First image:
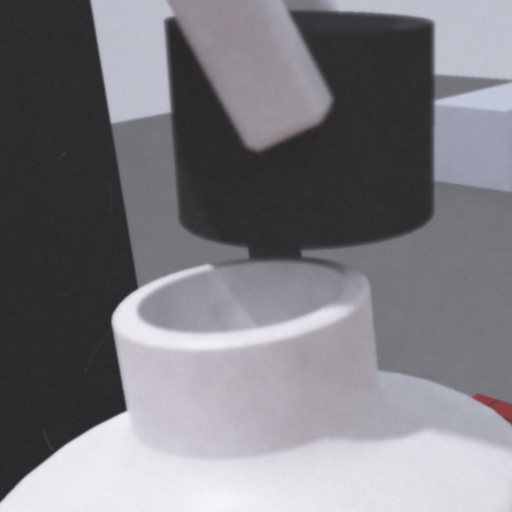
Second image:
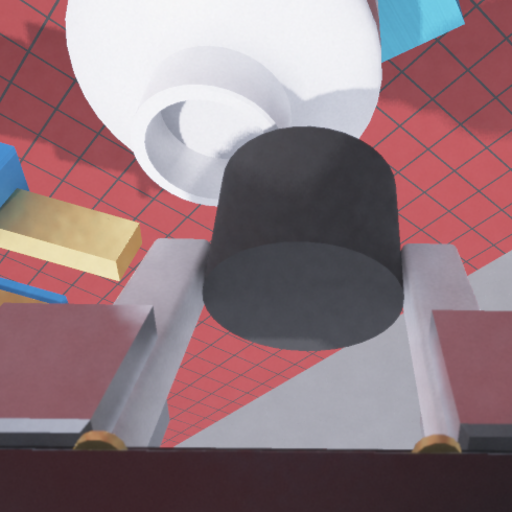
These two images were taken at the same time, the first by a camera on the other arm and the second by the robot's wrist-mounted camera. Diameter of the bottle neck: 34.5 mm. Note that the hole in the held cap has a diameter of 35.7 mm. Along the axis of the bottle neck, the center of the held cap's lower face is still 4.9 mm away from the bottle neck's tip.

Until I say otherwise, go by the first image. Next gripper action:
Tilt the held cap's back end 4 degrees left, pivoting on its leading end. Shift the held cap 10.7 mm left and 20.9 mm towards the camera. Then slide it straight on.
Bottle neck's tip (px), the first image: [244, 294]
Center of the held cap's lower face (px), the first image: [309, 213]
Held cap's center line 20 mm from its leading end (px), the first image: [305, 87]
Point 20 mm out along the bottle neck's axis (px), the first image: [225, 152]
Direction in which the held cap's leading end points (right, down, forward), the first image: [-0.02, 0.96, 0.29]
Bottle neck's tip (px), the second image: [209, 153]
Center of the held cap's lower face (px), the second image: [309, 192]
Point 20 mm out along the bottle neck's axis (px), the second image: [194, 216]
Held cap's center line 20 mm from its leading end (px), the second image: [306, 262]
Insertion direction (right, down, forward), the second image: [-0.01, -0.75, 0.66]
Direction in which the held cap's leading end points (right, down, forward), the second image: [-0.01, -0.79, 0.61]
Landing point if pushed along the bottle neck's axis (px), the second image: [310, 178]
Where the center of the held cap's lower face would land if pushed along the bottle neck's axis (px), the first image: [312, 242]

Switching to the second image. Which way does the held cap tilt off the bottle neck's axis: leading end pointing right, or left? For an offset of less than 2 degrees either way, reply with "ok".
ok
